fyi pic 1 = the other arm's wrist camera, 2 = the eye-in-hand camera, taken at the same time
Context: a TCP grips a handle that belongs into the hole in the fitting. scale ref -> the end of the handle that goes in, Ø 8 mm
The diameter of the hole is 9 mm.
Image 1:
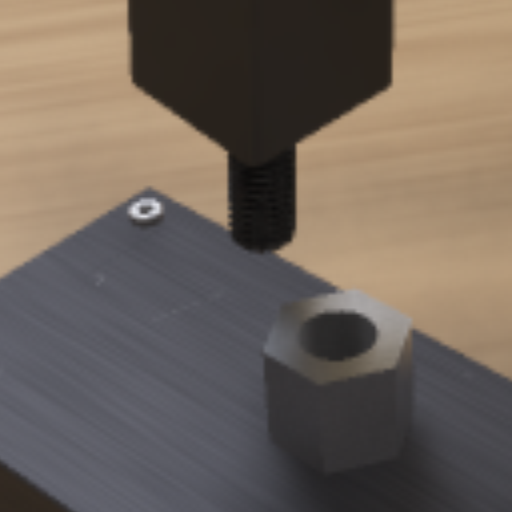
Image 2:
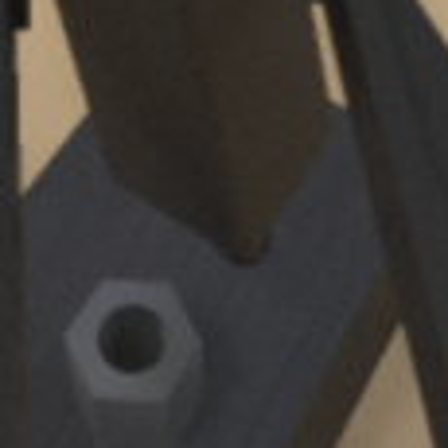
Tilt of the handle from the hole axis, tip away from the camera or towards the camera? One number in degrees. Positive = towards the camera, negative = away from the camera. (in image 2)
-4
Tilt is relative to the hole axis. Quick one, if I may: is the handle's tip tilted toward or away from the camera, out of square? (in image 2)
Away
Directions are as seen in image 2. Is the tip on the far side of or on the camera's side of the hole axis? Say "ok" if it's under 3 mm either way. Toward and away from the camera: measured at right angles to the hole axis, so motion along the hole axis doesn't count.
far side
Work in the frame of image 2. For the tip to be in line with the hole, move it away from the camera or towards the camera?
towards
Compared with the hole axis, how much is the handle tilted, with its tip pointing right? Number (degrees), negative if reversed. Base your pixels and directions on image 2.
6
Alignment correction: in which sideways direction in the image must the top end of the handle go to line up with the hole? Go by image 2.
Right
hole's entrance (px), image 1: (337, 335)
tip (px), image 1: (262, 232)
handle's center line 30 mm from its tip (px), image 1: (260, 25)
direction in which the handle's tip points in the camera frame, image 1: [0.06, 0.64, 0.77]
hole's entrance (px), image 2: (132, 338)
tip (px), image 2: (243, 239)
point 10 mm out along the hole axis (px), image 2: (126, 294)
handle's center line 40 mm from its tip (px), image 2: (200, 66)
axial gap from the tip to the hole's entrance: 2.7 mm
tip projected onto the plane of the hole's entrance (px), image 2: (244, 251)
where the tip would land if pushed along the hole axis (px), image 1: (263, 250)
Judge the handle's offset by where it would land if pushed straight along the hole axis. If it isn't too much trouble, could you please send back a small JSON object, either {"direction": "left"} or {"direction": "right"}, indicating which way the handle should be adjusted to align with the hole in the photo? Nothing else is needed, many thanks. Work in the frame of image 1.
{"direction": "right"}
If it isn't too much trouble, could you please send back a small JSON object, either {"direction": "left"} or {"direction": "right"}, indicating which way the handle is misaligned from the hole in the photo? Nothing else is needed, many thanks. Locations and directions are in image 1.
{"direction": "left"}
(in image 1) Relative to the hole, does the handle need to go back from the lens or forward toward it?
Forward toward the lens, 17.2 mm.
